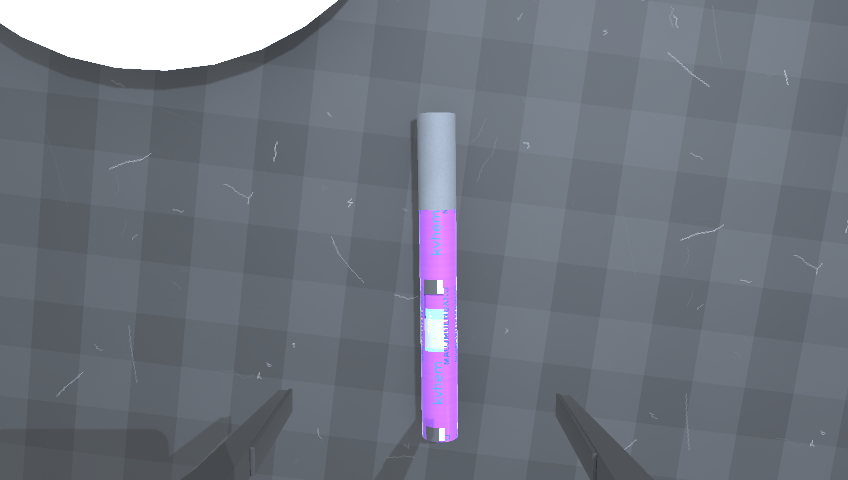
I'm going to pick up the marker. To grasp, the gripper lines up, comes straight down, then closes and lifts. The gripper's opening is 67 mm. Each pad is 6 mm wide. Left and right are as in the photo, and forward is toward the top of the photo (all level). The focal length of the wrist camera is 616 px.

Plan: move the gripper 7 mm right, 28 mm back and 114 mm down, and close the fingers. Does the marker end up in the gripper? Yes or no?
Yes

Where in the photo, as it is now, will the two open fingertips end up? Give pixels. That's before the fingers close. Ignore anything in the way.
(364, 369) and (515, 372)

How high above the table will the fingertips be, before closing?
5 mm
